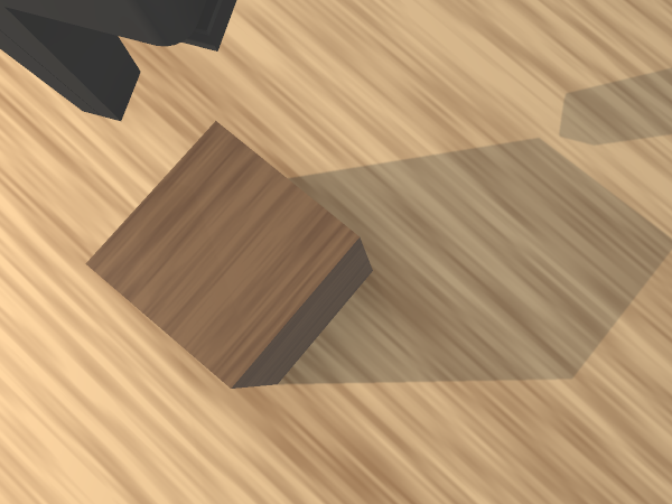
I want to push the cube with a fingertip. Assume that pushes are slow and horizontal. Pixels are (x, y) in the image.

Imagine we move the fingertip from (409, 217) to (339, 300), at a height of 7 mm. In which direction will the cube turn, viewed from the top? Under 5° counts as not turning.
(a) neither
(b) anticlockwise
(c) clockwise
c
